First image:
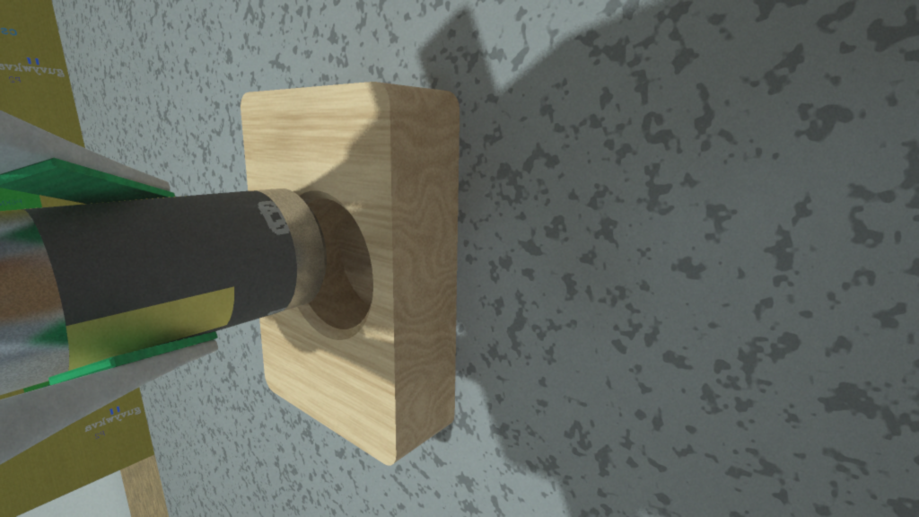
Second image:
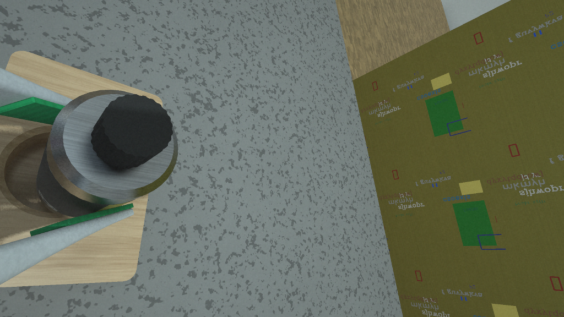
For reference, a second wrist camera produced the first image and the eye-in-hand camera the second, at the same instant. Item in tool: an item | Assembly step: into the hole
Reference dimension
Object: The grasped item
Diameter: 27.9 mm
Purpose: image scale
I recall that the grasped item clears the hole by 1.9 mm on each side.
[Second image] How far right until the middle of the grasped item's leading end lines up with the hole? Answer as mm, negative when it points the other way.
-7.2
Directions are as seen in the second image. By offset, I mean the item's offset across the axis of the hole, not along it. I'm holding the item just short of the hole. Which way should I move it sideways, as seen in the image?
Left.
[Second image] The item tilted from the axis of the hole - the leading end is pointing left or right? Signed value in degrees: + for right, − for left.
0
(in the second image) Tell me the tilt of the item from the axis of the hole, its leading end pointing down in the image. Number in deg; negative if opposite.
0
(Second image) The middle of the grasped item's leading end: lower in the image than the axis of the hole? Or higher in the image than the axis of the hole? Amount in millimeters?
Lower, 4.2 mm
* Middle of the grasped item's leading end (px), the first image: (296,246)
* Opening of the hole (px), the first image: (322,266)
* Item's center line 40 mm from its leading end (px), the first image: (92,284)
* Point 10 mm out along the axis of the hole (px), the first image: (284,275)
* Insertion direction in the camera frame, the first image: [0.63, -0.17, 0.76]
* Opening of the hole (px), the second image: (61,169)
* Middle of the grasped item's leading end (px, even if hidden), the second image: (82,182)
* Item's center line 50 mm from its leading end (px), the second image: (115,149)
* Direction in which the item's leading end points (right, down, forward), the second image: [-0.66, 0.24, 0.71]
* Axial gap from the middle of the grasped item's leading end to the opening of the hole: 2.0 mm
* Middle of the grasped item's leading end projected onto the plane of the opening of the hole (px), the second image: (82,183)
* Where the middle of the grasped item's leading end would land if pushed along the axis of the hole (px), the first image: (304,244)
